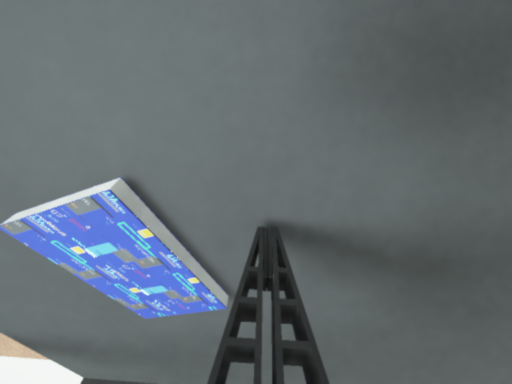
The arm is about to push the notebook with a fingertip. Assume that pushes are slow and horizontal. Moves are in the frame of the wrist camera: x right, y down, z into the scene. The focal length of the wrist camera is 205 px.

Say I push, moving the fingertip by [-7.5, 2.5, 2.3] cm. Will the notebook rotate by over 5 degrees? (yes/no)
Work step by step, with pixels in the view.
The push goes from [267, 234] to [161, 262].
In the view, it goes mostly left.
The center of mass is at [136, 267].
The push's line passes through the center of mass.
Pushing left, through the center of mass, slides it with almost no turn.
Answer: no
